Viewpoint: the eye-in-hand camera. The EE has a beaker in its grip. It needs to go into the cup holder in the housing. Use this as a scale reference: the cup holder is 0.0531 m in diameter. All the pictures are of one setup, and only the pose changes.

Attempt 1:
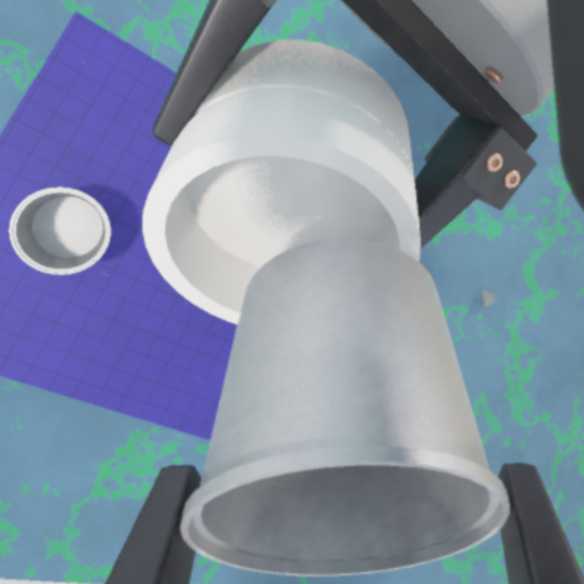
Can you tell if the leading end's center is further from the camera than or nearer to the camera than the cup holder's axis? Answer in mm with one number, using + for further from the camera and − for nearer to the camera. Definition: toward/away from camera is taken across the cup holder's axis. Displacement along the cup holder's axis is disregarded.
3

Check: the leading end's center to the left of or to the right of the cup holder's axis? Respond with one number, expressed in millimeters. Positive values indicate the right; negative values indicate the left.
14

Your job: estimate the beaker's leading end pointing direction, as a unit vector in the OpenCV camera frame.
[-0.06, -0.69, 0.72]

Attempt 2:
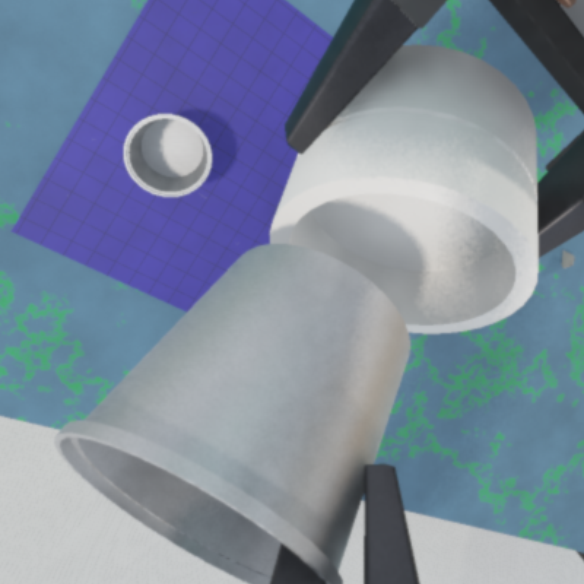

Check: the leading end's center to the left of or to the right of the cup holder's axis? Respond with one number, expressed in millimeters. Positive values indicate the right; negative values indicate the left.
-15

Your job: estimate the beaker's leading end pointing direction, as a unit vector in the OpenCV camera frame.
[0.38, -0.64, 0.67]

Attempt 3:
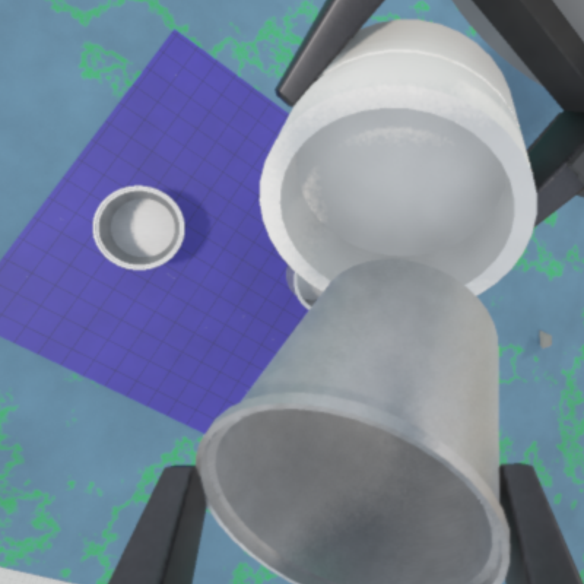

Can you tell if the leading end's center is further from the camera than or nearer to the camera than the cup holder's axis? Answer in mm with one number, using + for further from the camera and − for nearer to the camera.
21

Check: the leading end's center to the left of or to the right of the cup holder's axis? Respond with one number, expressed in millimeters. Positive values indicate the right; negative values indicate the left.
4

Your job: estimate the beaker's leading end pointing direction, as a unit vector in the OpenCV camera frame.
[0.27, -0.48, 0.83]
